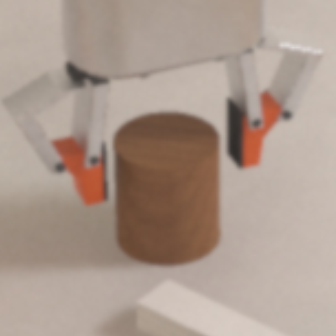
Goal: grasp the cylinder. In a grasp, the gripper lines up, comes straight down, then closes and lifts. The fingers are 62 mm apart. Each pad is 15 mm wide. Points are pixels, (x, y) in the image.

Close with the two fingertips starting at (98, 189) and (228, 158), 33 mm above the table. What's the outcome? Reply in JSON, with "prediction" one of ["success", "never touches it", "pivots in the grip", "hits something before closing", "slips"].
{"prediction": "success"}
